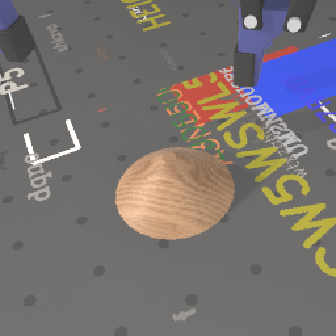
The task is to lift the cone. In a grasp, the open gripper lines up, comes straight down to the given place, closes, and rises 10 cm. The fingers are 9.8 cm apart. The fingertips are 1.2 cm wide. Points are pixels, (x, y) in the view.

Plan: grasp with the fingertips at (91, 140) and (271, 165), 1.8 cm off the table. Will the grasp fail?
Yes.
